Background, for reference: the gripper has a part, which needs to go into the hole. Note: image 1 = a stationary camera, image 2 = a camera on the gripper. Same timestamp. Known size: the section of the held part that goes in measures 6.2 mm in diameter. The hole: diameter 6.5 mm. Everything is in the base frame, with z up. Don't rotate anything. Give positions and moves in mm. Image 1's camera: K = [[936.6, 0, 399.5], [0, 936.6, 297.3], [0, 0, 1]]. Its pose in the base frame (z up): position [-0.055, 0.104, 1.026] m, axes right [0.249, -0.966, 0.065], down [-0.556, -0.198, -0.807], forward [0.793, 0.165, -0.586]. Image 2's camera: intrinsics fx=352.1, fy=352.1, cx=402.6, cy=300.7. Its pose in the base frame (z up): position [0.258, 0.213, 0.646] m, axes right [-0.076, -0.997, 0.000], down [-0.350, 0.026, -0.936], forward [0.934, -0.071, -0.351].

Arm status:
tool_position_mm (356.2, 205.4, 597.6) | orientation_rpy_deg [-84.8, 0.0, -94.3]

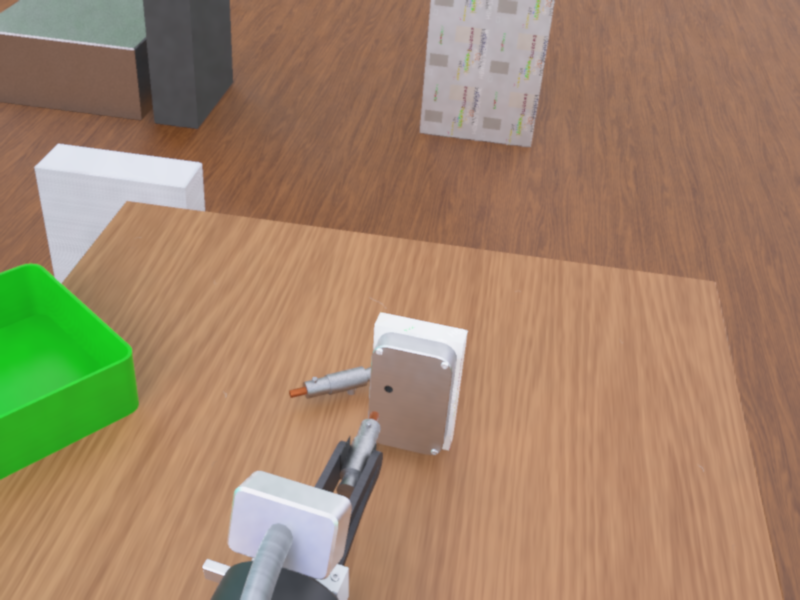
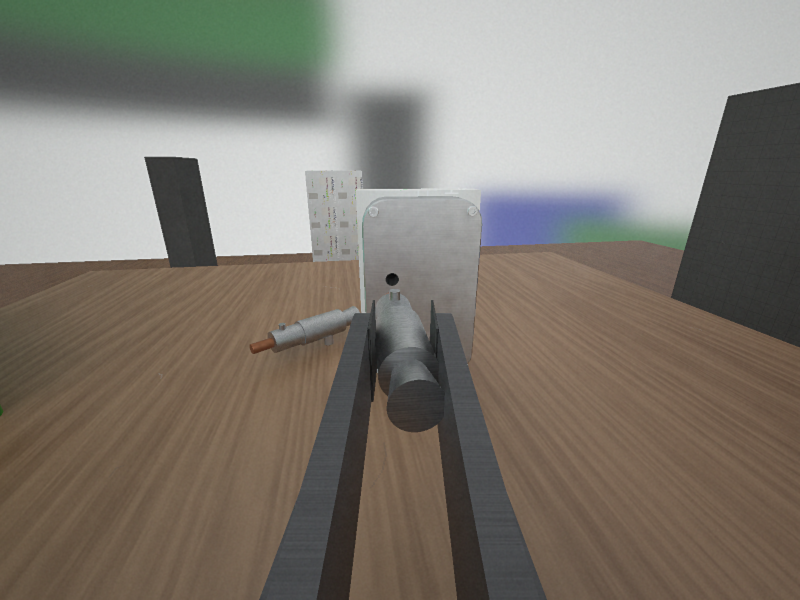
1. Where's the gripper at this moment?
(356.2, 205.4, 597.6)
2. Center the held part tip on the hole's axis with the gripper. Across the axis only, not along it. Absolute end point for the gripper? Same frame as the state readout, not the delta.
(356.2, 203.4, 597.5)
